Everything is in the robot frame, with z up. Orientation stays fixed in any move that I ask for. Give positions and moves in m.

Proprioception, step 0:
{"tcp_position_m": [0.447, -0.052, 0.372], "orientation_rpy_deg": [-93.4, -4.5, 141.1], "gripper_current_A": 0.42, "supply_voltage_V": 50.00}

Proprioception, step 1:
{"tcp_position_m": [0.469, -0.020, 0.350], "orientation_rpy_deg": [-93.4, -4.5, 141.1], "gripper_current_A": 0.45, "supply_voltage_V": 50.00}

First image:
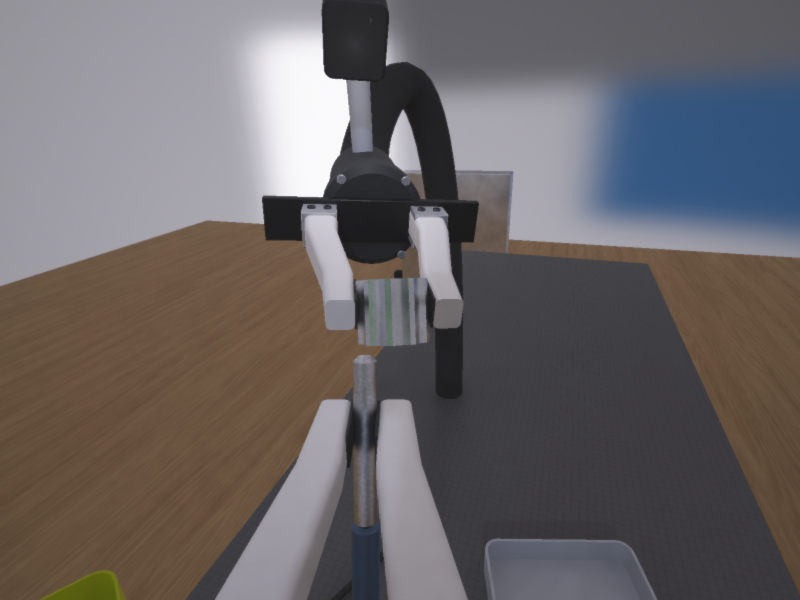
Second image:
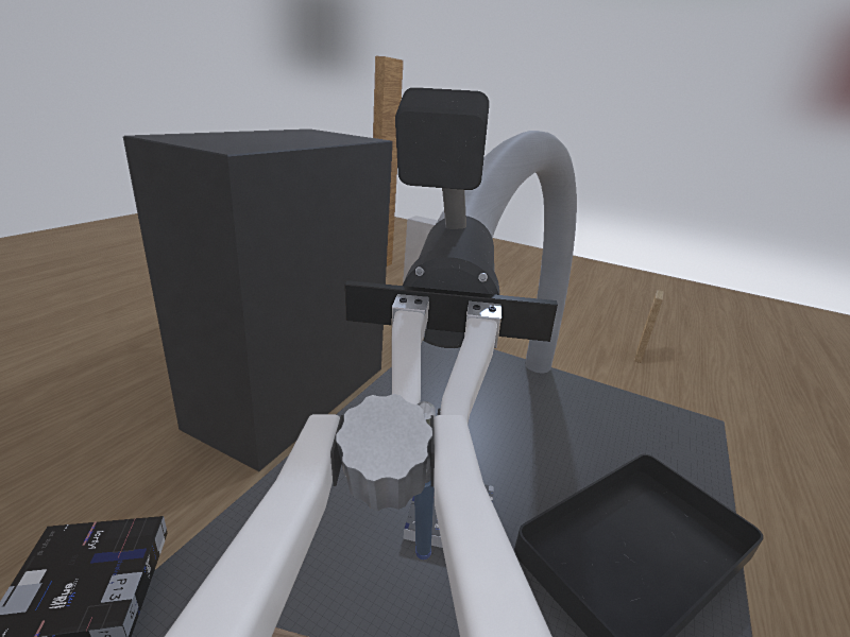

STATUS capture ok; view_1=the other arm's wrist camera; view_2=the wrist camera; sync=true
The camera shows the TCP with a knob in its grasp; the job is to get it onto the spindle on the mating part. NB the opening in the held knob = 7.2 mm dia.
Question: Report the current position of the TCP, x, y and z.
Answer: [0.469, -0.020, 0.350]
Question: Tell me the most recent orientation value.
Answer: [-93.4, -4.5, 141.1]
